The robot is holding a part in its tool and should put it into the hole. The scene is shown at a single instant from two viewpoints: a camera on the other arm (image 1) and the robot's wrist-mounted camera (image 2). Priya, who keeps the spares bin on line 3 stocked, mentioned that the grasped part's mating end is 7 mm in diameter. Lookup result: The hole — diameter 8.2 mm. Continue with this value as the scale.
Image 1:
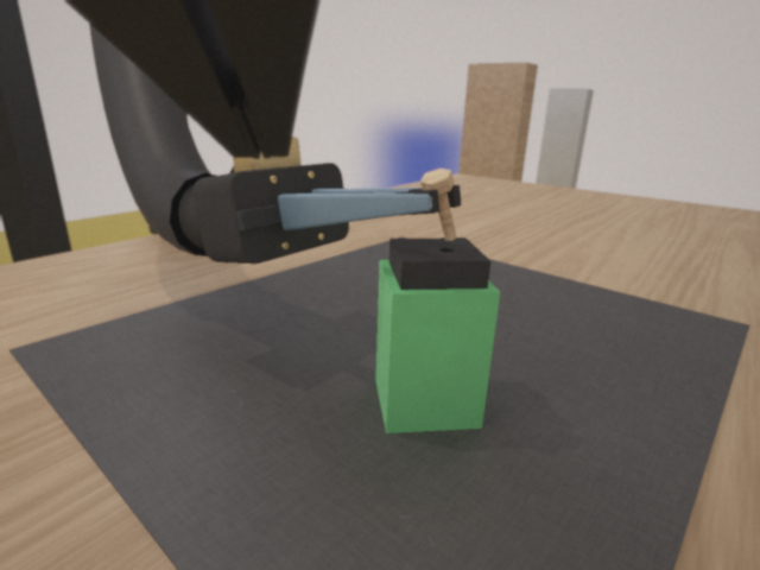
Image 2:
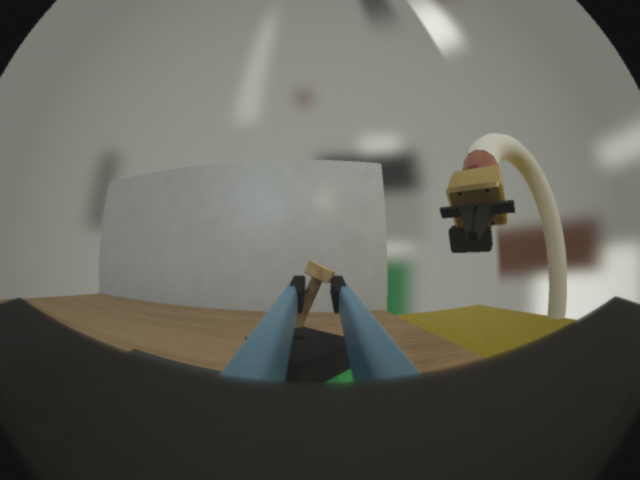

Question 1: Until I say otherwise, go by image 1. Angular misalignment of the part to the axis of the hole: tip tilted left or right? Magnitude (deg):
Right, 16°
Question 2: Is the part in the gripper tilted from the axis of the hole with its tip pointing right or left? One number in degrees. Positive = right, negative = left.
16
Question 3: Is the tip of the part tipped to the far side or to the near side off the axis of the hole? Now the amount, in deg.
Far side, 18°
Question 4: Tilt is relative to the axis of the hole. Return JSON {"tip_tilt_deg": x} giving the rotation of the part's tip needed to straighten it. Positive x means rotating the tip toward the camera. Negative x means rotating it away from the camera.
{"tip_tilt_deg": 18}
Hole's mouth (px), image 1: (446, 249)
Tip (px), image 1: (450, 237)
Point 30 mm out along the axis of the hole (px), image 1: (451, 198)
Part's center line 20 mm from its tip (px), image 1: (443, 207)
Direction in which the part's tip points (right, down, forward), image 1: [0.29, 0.77, 0.57]
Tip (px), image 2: (296, 324)
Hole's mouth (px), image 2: (298, 337)
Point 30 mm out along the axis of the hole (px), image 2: (298, 289)
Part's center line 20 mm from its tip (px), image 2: (309, 295)
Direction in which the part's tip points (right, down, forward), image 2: [-0.39, 0.92, 0.00]
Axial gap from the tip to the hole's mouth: 7.7 mm
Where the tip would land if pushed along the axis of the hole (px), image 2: (297, 336)
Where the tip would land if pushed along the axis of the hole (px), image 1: (449, 250)
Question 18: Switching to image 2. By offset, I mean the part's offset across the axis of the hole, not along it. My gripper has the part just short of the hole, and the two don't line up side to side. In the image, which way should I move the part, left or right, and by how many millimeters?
Right, 1.0 mm
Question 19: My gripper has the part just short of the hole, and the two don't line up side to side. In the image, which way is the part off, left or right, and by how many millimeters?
Left, 1.0 mm
